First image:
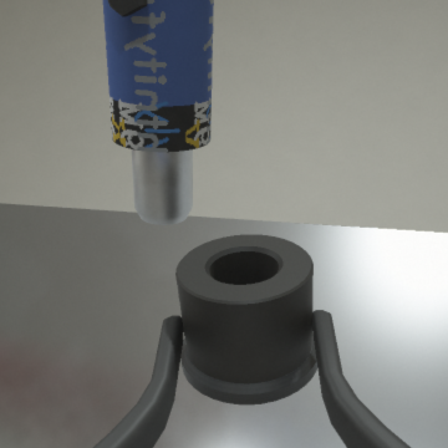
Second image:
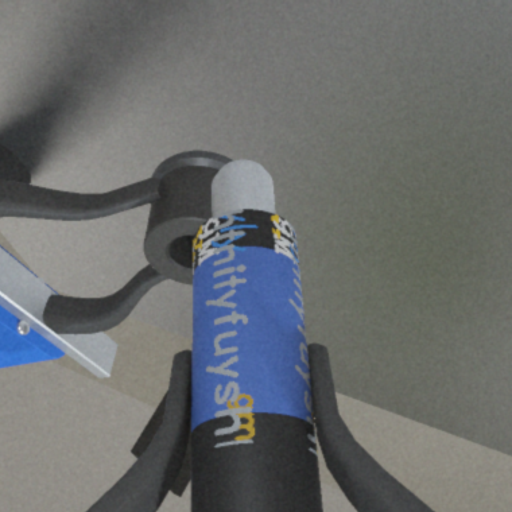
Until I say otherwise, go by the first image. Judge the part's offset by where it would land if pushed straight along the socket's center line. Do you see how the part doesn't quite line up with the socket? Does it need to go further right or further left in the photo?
It needs to go further right.
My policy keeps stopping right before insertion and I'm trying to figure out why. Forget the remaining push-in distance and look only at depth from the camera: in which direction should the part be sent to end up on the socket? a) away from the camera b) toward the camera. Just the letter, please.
b
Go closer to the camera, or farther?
Closer.
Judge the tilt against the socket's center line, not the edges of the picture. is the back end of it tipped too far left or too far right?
right
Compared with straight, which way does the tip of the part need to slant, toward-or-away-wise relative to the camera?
Away from the camera
